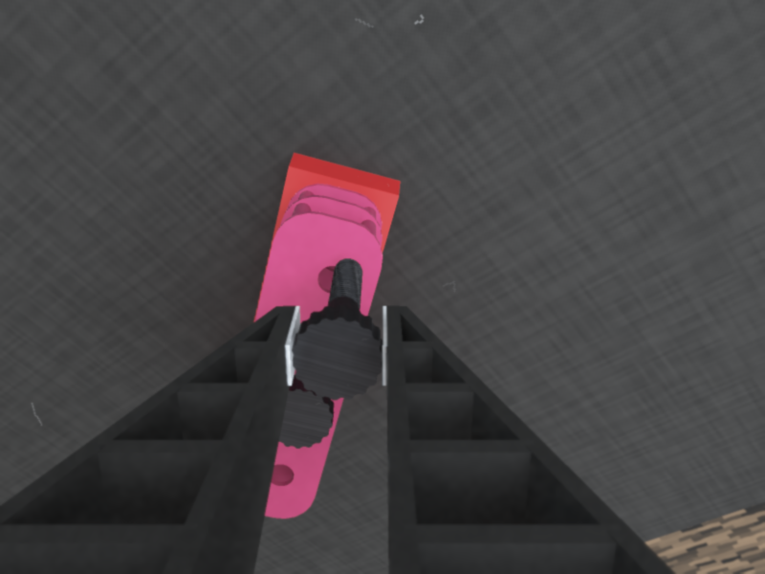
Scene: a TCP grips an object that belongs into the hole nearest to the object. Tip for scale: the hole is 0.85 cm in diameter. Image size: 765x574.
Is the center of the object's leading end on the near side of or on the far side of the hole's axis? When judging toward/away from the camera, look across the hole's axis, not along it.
Near side
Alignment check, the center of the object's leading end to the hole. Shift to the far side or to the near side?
Far side
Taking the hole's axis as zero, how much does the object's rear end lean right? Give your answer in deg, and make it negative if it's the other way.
0
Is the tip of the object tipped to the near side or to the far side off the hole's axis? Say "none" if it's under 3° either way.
none
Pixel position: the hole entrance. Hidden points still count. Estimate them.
x=332, y=279
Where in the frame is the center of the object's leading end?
x=348, y=271
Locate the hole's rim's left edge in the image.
x=317, y=277
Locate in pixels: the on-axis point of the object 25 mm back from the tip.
x=343, y=308
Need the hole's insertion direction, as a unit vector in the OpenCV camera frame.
[-0.01, -0.38, 0.93]
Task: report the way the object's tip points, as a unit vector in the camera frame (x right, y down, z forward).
[0.00, -0.38, 0.93]
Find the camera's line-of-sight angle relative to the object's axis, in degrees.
21
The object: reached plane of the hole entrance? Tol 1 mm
No
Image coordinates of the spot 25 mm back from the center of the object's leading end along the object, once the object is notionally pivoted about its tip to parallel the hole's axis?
x=344, y=308
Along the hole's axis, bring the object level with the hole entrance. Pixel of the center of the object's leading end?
x=349, y=262
